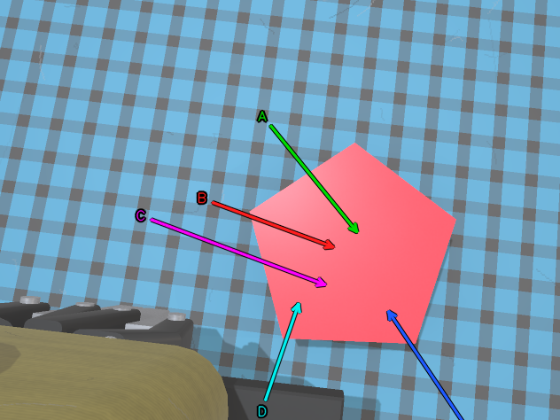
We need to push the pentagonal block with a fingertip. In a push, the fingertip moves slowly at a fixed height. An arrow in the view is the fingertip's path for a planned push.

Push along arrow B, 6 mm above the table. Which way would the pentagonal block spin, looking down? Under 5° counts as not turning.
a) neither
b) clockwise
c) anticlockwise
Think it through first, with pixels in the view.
The push goes from (213, 202) to (332, 246).
In the view, it goes mostly right.
The center of mass is at (349, 250).
The push's line passes through the center of mass.
Pushing right, through the center of mass, slides it with almost no turn.
Answer: a
